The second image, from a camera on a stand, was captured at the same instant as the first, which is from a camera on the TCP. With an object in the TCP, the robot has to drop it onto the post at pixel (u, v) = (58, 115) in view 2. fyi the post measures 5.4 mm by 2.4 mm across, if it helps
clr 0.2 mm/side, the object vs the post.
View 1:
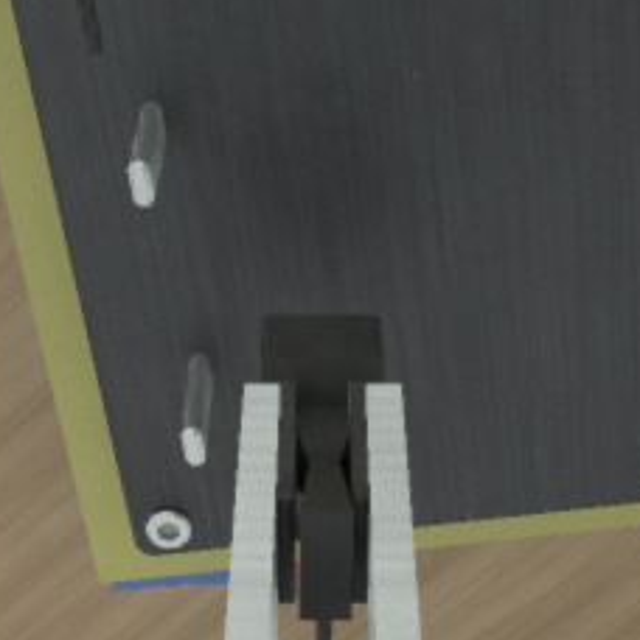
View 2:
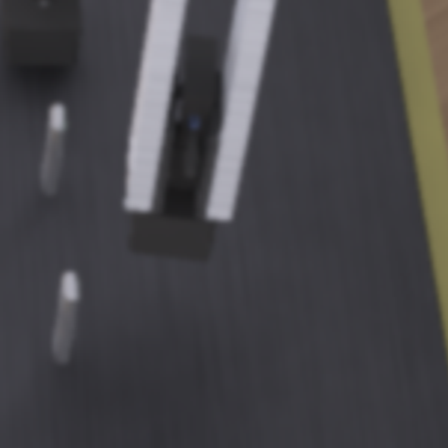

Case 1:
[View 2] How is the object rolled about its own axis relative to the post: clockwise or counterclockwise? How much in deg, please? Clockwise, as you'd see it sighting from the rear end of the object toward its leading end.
clockwise, 8°
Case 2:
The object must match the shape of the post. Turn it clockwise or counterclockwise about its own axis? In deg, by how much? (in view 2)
counterclockwise, 8°
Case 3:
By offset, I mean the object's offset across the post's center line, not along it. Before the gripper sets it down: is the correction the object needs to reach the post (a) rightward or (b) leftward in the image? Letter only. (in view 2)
b
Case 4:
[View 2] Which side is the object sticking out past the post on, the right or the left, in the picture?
right
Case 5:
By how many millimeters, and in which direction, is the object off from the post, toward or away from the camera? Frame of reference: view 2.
20.4 mm toward the camera
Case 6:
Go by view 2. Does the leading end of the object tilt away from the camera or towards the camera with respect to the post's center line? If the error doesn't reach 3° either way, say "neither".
neither
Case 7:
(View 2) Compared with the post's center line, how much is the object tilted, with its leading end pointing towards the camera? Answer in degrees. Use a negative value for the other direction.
2
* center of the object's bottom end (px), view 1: [320, 377]
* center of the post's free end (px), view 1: [141, 186]
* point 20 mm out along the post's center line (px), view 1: [124, 264]
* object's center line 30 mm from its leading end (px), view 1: [324, 515]
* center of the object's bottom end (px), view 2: [171, 219]
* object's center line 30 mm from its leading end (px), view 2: [193, 103]
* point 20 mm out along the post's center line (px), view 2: [69, 42]
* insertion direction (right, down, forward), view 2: [-0.03, 0.70, 0.71]
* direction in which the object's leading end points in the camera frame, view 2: [-0.04, 0.72, 0.69]
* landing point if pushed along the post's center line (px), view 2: [168, 233]
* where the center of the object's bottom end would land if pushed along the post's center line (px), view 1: [320, 360]
